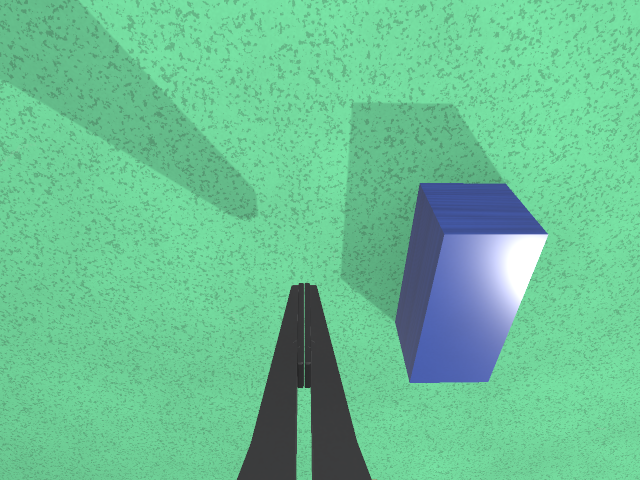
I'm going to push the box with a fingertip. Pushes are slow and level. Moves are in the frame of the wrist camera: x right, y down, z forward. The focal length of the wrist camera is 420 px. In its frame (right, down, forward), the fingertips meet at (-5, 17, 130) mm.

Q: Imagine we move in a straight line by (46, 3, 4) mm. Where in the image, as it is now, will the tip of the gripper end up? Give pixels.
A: (449, 303)

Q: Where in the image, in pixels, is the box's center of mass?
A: (455, 287)

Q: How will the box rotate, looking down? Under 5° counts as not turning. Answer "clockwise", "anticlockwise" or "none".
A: none
